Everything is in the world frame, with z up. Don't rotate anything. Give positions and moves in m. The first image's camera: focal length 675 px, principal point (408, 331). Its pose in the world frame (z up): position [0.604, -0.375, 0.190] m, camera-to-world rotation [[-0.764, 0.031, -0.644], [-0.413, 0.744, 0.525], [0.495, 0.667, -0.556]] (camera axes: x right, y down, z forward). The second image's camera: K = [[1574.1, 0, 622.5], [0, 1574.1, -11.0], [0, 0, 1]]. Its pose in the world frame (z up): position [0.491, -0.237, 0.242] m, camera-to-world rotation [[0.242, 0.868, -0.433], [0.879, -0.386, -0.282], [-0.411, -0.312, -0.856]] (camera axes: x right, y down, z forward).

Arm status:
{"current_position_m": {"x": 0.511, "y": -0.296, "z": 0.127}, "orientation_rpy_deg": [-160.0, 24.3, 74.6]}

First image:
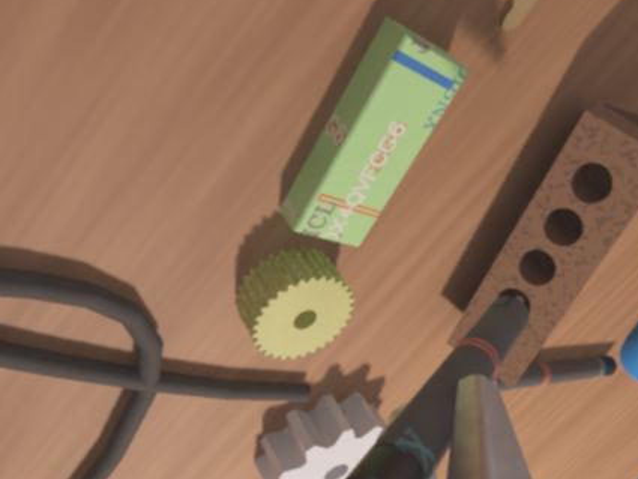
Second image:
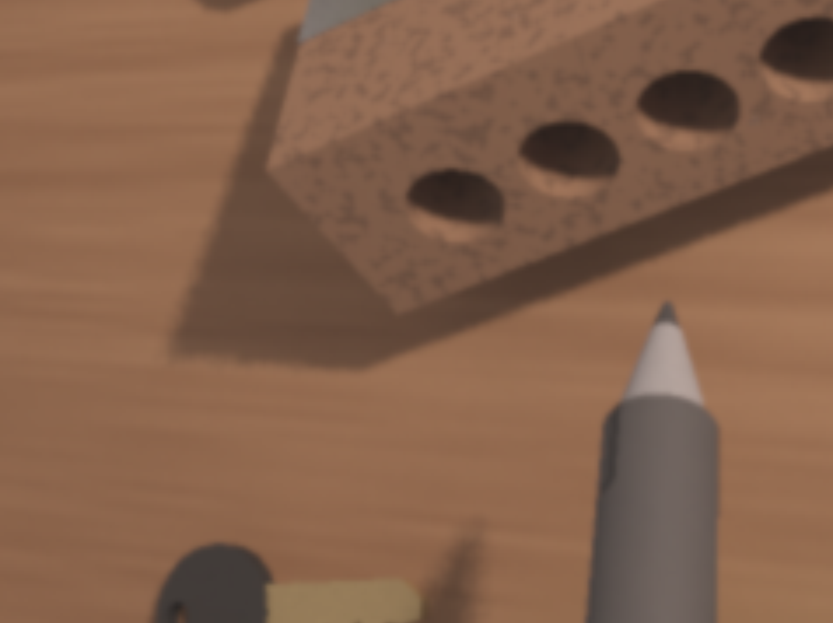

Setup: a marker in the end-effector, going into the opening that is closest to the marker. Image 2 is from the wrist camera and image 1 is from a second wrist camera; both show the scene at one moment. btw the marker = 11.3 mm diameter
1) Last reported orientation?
[-160.0, 24.3, 74.6]
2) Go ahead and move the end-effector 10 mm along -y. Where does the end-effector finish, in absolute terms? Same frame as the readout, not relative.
{"x": 0.511, "y": -0.306, "z": 0.127}
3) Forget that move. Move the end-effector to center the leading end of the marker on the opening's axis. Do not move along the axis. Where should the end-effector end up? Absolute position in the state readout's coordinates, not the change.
{"x": 0.512, "y": -0.294, "z": 0.125}
